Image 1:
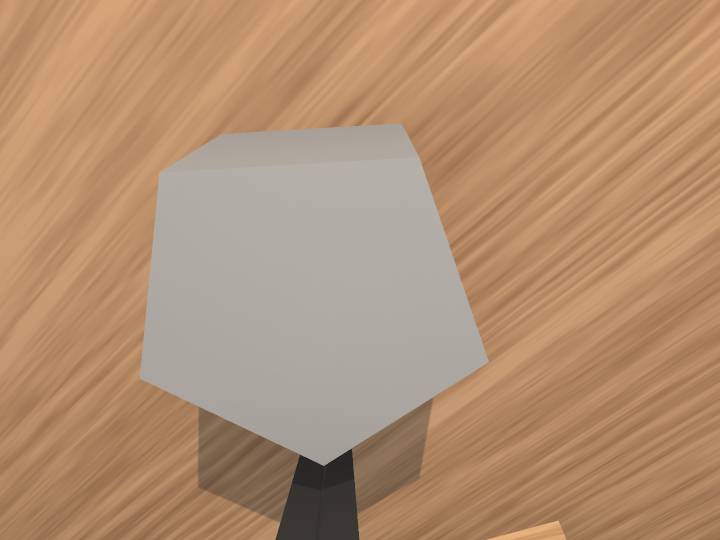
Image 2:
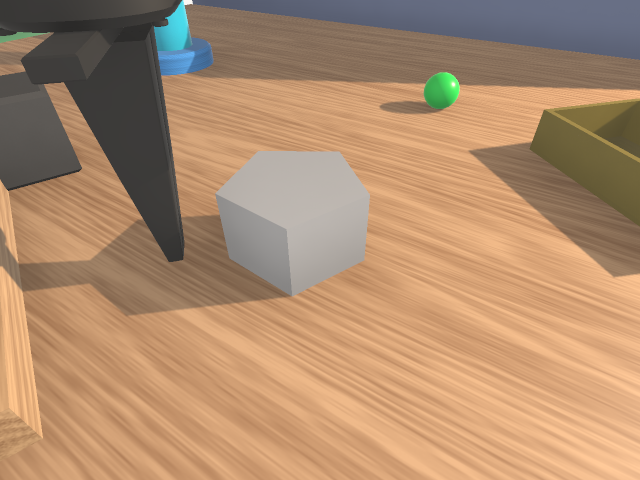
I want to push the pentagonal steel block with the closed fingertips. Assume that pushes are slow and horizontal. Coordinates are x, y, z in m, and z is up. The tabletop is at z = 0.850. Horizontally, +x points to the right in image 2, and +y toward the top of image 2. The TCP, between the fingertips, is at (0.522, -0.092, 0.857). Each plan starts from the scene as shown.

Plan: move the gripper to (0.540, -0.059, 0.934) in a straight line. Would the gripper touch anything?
No

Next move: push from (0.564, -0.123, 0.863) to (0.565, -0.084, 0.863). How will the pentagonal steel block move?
It slides, and turns clockwise by about 25° (seen from above).

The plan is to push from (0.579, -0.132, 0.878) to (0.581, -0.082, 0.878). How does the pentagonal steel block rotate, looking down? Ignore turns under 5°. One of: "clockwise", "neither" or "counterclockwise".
neither

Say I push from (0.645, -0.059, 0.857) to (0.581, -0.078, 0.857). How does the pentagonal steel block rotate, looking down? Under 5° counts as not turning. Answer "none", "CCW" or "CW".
none

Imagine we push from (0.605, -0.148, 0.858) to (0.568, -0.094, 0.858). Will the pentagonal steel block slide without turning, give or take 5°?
No

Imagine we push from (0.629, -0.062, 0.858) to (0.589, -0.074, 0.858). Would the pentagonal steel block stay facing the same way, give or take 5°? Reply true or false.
true

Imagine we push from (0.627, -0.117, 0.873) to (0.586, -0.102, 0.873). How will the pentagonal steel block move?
It slides, and turns clockwise by about 20° (seen from above).

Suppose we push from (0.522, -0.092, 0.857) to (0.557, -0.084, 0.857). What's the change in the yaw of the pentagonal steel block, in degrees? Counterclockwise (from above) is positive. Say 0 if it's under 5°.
0
